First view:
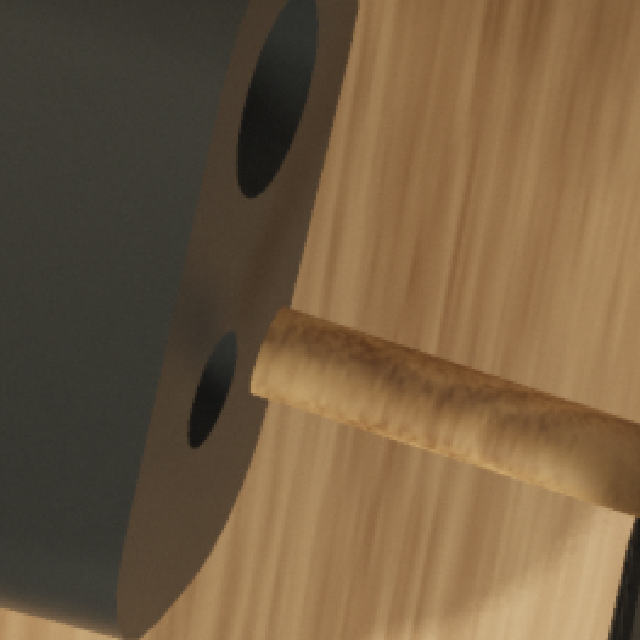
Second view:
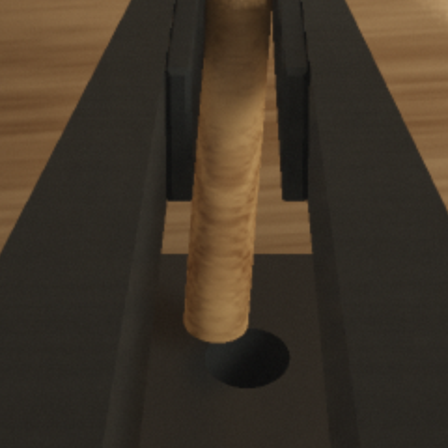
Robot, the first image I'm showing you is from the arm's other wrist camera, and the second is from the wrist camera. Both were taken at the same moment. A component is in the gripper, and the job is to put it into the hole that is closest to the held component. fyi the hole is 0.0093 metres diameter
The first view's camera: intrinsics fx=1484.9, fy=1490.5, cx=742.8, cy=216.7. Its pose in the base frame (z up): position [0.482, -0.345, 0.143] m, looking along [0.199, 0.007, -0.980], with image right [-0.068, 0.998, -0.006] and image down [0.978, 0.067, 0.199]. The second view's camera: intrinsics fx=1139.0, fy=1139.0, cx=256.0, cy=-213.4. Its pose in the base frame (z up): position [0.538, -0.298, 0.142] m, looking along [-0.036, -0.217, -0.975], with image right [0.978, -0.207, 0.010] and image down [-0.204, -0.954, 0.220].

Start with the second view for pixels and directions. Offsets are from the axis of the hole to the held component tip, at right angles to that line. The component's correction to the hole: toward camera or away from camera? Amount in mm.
Toward camera, 2.1 mm.

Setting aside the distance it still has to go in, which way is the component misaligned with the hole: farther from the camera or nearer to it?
Farther

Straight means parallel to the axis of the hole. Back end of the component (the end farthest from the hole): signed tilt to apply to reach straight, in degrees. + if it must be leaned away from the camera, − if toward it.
-3°

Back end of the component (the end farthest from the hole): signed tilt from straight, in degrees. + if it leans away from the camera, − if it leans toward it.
3°

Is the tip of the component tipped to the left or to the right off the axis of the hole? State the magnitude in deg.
left, 4°

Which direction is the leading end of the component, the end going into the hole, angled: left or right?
left
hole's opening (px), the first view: (213, 389)
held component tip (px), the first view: (268, 349)
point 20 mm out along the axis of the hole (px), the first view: (465, 458)
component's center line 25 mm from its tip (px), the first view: (573, 449)
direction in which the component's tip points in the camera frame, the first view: [-0.94, -0.33, -0.11]
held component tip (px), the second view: (215, 321)
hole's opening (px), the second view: (247, 357)
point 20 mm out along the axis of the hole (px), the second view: (247, 193)
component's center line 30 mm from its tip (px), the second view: (234, 67)
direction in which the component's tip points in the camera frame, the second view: [-0.07, 0.98, 0.17]
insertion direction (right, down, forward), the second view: [0.00, 0.98, 0.22]
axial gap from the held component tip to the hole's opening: 0.29 cm
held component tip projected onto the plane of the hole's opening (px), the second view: (216, 344)
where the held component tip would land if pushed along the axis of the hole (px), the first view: (232, 339)

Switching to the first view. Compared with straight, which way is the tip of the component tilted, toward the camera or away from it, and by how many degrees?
Toward the camera, 4°

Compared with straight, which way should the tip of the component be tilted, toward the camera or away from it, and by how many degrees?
Away from the camera, 4°

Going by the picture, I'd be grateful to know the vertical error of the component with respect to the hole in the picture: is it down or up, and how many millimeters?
Up, 4.0 mm

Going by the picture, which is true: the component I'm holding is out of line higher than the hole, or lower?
higher
